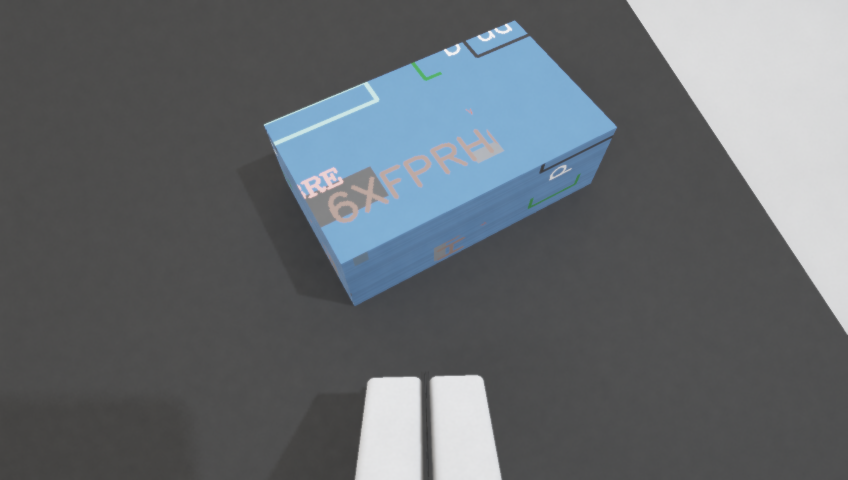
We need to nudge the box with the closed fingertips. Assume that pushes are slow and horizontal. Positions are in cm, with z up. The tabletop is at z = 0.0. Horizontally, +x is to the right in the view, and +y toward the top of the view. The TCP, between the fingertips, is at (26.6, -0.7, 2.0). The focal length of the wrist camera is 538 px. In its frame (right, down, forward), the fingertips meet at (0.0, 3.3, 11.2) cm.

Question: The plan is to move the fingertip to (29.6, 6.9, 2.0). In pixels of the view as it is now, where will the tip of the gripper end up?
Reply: (533, 117)

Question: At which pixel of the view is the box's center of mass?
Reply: (438, 156)

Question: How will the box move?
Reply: It slides, and turns counterclockwise by about 20° (seen from above).
